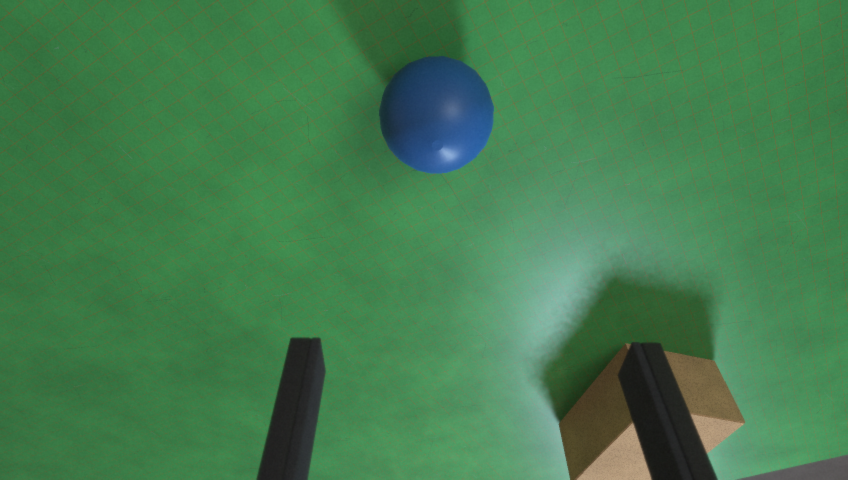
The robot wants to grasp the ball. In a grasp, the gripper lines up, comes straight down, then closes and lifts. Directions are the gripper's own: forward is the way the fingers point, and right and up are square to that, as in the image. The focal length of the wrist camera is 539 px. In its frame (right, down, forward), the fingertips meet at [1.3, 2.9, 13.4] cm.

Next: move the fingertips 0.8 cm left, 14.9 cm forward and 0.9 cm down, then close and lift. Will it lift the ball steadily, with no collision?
Yes.
